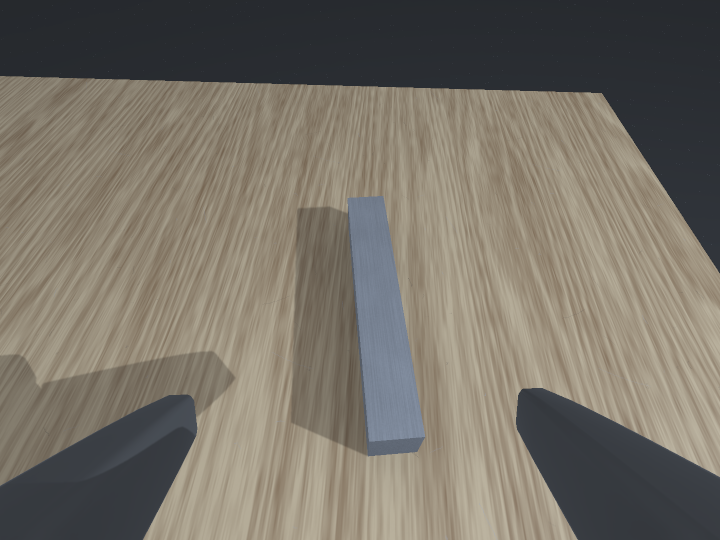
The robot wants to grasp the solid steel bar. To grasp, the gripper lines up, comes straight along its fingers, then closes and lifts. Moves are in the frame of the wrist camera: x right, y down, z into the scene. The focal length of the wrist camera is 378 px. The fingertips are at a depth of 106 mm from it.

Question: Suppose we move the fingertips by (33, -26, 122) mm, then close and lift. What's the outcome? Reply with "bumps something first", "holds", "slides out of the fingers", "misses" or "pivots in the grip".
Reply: holds

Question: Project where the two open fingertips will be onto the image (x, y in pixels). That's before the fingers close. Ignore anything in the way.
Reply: (338, 293) and (488, 291)

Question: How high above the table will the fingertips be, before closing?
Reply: 9 mm
